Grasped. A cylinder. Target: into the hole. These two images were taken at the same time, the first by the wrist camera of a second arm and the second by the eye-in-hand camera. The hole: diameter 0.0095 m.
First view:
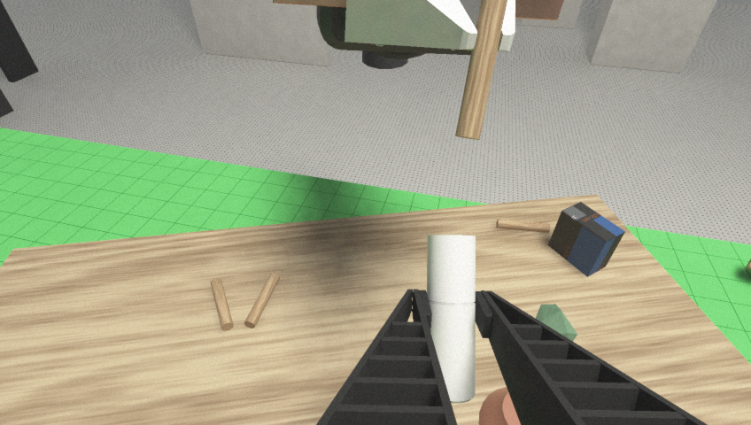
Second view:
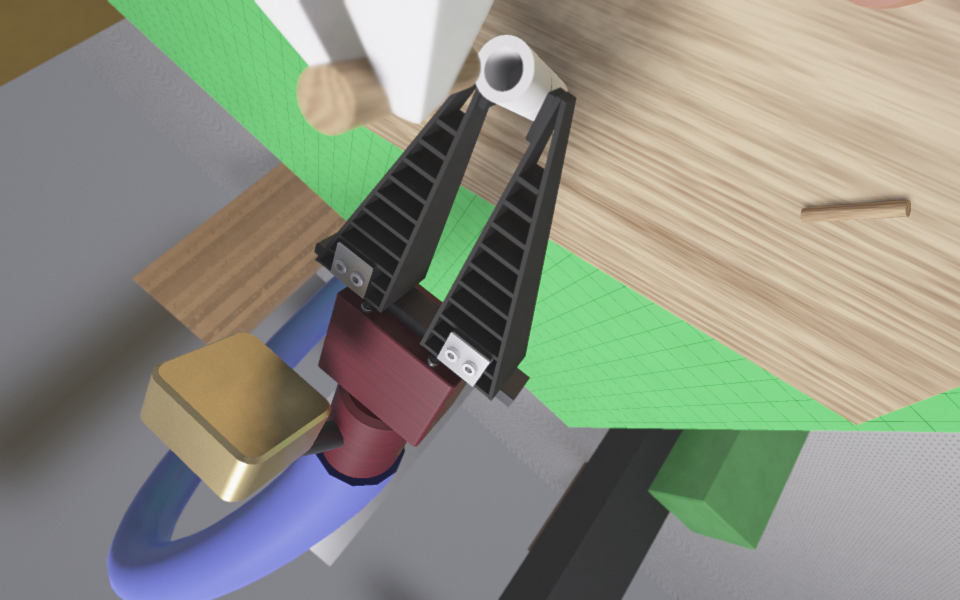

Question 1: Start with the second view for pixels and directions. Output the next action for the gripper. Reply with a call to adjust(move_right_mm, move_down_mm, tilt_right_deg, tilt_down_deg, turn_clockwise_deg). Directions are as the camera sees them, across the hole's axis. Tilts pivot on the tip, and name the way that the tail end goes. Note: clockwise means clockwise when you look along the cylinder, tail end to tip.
adjust(-1.3, -5.2, 1, -16, 0)
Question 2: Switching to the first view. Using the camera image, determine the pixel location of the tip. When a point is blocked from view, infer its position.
[467, 137]
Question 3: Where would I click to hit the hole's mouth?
[451, 235]
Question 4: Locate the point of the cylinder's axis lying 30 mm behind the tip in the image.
[487, 34]
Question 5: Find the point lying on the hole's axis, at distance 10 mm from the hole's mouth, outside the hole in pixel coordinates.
[451, 203]
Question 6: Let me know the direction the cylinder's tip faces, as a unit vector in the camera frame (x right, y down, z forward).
[-0.16, 0.97, 0.16]
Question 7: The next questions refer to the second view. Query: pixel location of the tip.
[461, 66]
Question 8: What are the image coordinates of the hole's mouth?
[503, 69]
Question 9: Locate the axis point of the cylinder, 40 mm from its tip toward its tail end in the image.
[329, 99]
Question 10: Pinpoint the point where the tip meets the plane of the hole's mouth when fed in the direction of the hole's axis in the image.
[508, 93]
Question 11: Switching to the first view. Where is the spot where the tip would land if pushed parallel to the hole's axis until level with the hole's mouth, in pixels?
[466, 235]
